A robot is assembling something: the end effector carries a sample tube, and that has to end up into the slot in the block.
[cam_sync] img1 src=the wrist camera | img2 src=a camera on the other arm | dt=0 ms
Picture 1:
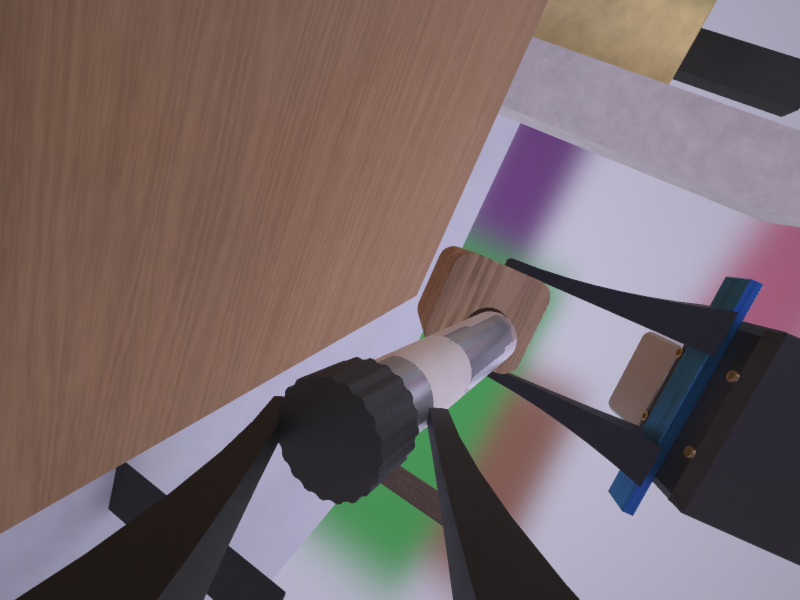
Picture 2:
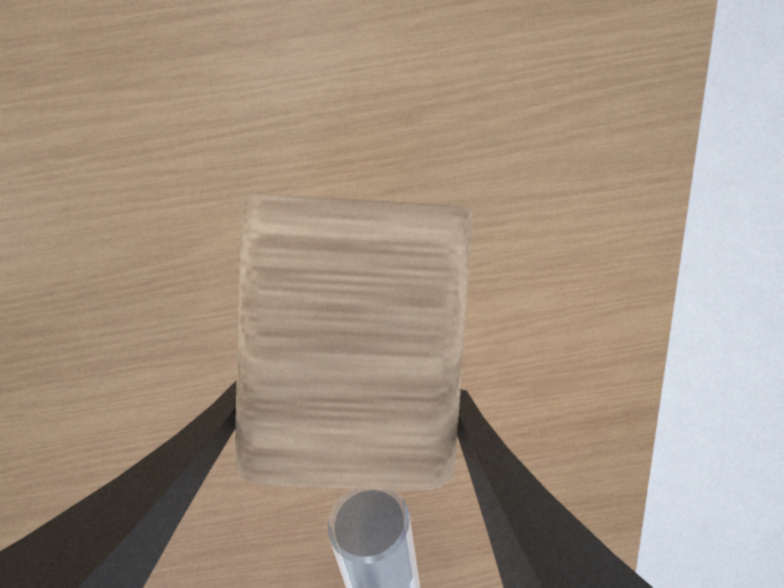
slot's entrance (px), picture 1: [487, 330]
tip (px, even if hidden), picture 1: [491, 336]
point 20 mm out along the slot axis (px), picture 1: [498, 343]
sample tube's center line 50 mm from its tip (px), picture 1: [437, 370]
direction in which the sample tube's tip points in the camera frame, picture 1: [0.48, -0.12, 0.87]
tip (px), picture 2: [368, 517]
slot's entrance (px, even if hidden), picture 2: [377, 445]
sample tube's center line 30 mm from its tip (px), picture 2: [382, 579]
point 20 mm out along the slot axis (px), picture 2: [373, 531]
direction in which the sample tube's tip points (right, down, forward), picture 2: [-0.10, -0.83, -0.54]
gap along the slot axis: 18.7 mm
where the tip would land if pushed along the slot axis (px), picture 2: [372, 440]
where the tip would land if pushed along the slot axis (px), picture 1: [482, 325]
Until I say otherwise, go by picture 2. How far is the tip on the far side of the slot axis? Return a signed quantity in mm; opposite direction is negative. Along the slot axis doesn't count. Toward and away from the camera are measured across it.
2.9
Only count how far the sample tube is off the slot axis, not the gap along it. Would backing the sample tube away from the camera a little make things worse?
Yes
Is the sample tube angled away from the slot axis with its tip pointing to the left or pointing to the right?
left
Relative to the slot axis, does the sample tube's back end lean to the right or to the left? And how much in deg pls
right, 9°
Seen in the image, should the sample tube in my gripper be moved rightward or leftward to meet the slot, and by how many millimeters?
Rightward, 1.3 mm
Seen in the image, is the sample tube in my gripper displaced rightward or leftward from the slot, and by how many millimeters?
Leftward, 1.3 mm
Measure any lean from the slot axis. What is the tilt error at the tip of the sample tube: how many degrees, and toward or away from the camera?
28° toward the camera
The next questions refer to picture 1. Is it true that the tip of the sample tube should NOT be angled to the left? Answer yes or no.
no
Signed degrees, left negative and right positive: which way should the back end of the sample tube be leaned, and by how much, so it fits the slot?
+30°
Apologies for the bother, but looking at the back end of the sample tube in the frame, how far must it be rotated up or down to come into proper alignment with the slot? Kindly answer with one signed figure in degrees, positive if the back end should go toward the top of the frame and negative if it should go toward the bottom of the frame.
-2°
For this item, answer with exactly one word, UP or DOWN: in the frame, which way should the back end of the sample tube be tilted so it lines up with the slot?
DOWN
